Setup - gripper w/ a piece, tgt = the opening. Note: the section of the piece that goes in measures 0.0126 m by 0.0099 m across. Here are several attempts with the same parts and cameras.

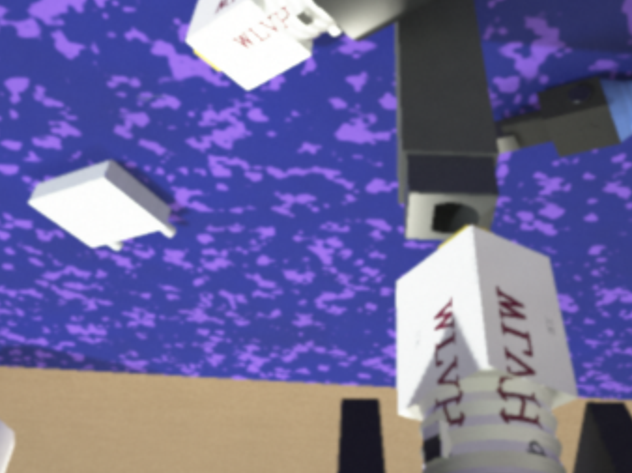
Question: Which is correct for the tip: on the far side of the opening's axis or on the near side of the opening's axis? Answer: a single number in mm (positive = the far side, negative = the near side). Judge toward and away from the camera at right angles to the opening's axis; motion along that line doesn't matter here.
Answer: -3.1
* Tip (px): (466, 241)
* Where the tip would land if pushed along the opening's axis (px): (463, 210)
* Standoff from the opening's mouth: 7.4 mm

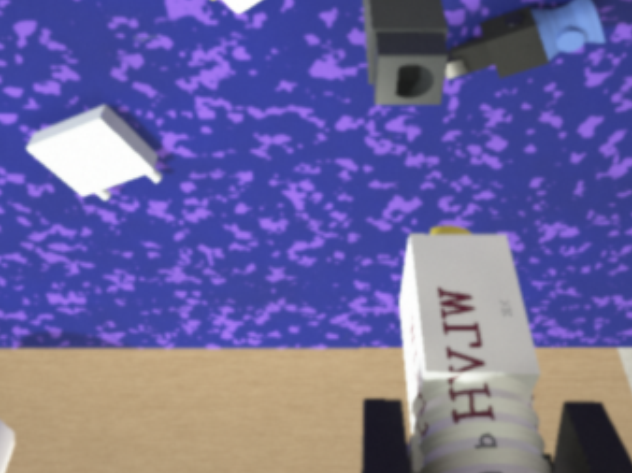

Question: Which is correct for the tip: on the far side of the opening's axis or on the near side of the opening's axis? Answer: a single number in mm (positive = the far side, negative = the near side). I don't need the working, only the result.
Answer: -3.9
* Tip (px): (445, 242)
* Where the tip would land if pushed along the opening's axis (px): (417, 70)
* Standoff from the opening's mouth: 53.4 mm

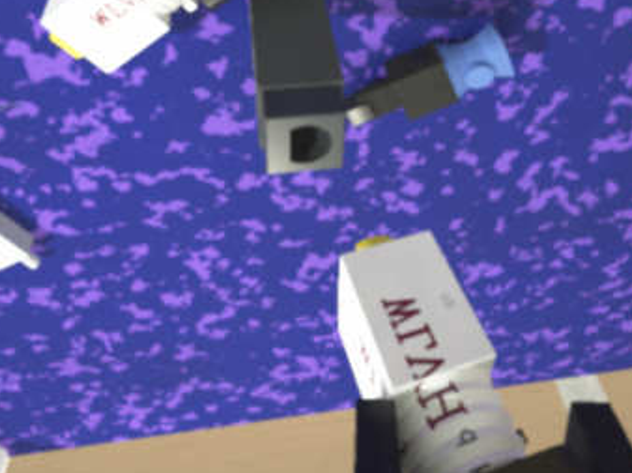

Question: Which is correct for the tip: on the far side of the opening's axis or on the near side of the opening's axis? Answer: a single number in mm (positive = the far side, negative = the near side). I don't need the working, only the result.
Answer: 5.9
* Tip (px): (370, 254)
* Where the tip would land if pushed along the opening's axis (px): (348, 153)
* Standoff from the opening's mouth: 28.5 mm

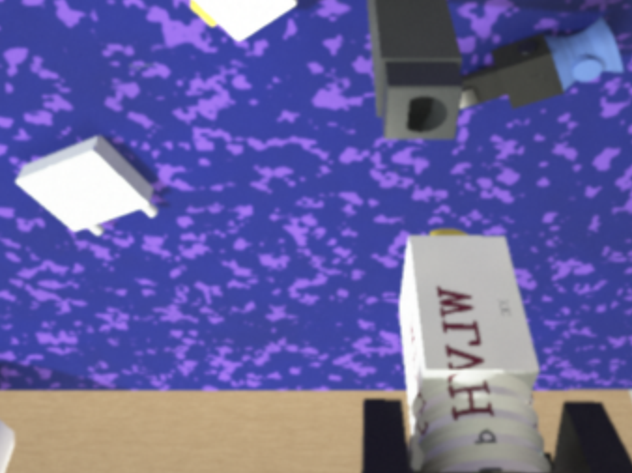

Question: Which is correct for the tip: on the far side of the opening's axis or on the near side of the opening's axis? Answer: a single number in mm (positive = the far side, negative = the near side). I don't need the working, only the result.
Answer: 0.0
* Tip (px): (444, 246)
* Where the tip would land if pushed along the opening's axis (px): (422, 114)
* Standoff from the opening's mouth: 39.5 mm

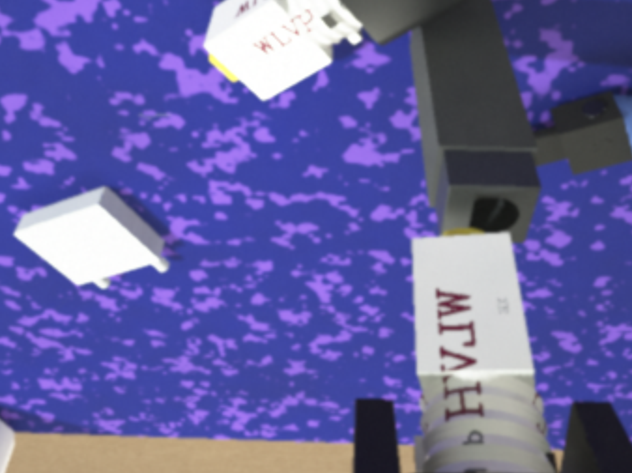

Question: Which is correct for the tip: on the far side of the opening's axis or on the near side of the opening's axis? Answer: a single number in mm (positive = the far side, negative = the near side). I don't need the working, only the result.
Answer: 0.7
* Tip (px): (463, 245)
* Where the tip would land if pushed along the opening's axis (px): (459, 221)
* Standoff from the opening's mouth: 5.9 mm

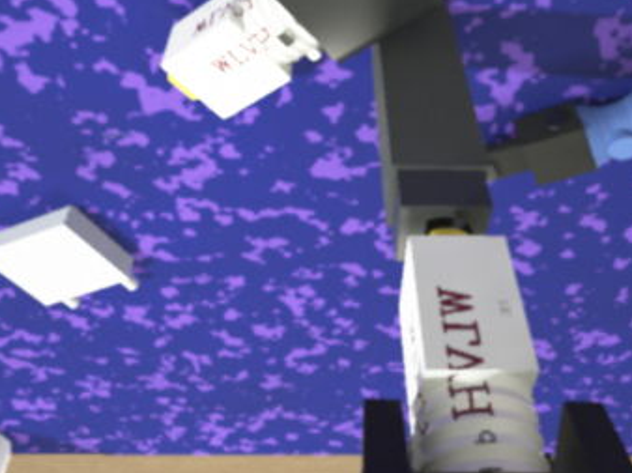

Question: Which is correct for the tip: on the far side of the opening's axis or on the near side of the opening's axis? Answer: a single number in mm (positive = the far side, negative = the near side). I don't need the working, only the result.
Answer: -0.1
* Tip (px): (444, 246)
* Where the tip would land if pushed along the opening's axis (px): (442, 235)
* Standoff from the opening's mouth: 2.6 mm

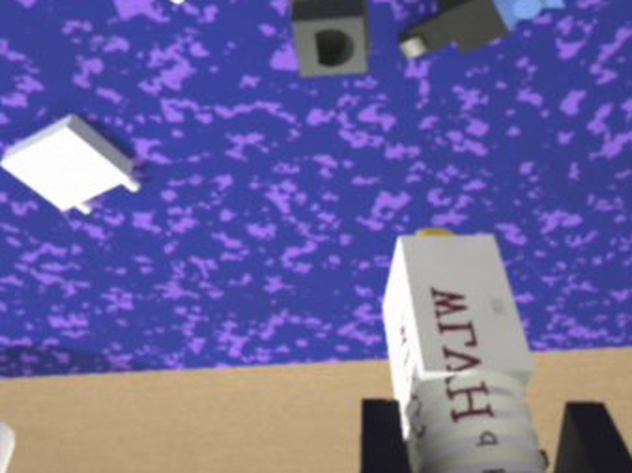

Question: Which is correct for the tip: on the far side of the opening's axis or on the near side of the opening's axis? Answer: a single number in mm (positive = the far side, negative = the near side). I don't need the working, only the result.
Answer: 13.1
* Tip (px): (429, 244)
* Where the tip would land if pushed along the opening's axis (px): (405, 79)
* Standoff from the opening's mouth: 52.7 mm

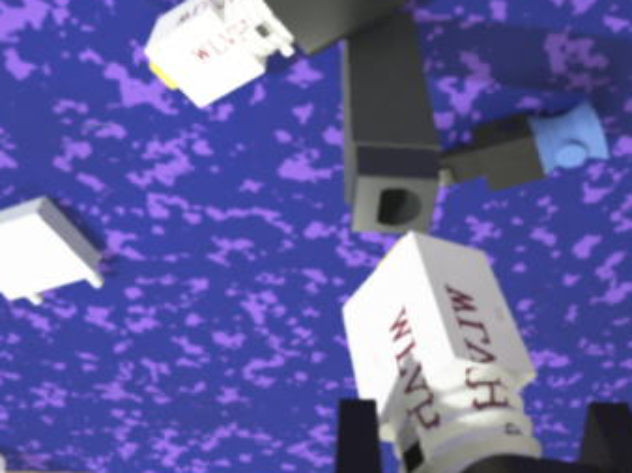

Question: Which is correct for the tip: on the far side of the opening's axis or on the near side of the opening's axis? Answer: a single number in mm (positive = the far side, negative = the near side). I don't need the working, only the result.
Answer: -2.7
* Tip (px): (403, 254)
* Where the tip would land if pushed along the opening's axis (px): (397, 199)
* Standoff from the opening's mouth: 15.4 mm
